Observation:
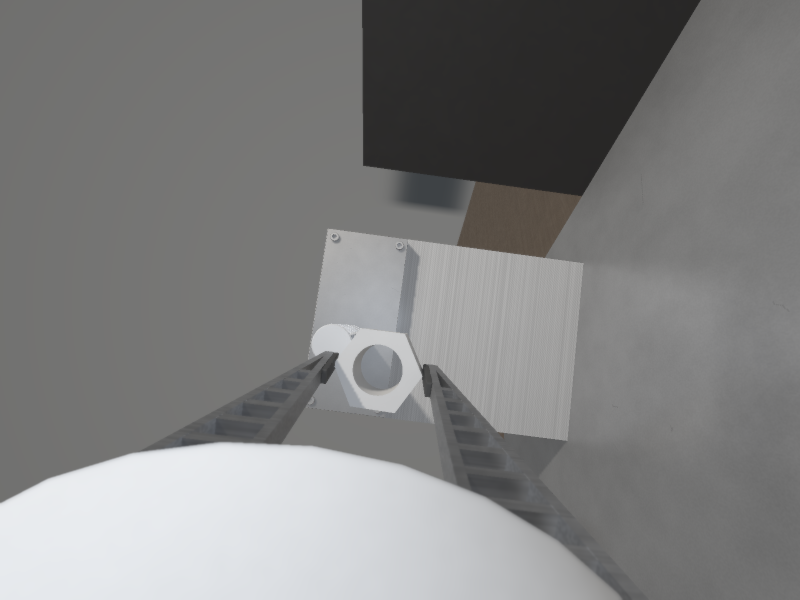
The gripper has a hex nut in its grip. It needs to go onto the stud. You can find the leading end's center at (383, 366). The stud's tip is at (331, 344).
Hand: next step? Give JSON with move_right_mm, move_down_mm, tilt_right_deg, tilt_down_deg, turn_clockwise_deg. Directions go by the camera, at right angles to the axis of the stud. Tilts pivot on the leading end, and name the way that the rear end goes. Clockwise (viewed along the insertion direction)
{"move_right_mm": -24.3, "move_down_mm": -9.6, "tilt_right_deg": 6, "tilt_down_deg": 1, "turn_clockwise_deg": 0}
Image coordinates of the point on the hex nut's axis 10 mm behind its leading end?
(380, 368)
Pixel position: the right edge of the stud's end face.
(351, 344)
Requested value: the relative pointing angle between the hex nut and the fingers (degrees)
13
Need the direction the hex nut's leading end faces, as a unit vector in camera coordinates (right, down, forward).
[0.08, 0.09, 0.99]
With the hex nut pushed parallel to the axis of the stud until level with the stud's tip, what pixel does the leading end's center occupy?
(383, 365)
